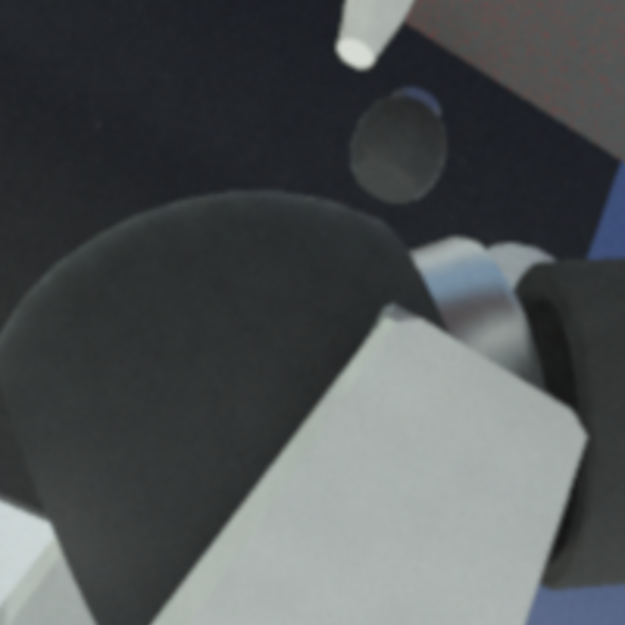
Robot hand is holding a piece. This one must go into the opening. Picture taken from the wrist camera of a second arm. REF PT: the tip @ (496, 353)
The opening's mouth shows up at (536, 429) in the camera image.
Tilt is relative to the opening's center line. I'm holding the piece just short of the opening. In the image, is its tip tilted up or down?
Up

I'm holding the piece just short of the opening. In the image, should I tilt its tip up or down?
Down

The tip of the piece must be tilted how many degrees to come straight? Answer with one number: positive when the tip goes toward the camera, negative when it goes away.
+3.3°
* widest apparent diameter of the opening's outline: 259 px
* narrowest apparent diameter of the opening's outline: 74 px
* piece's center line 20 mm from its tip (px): (290, 427)
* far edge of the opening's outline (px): (502, 427)
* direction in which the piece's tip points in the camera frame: [0.92, -0.35, 0.14]
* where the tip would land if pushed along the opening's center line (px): (528, 351)
